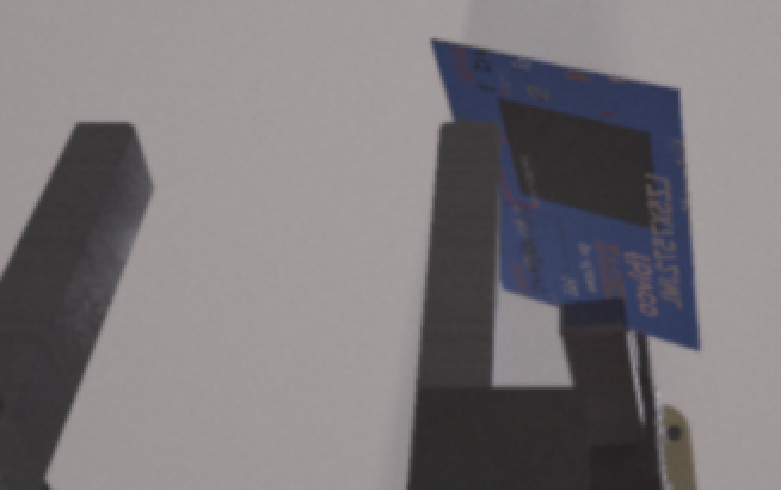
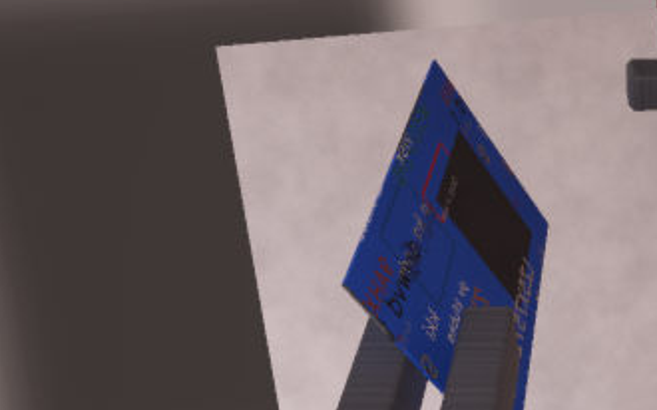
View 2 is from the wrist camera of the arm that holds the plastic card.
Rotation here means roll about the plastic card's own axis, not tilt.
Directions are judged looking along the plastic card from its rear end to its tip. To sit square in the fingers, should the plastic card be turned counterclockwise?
No
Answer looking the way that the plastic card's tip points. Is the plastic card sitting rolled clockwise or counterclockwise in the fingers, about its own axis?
Counterclockwise
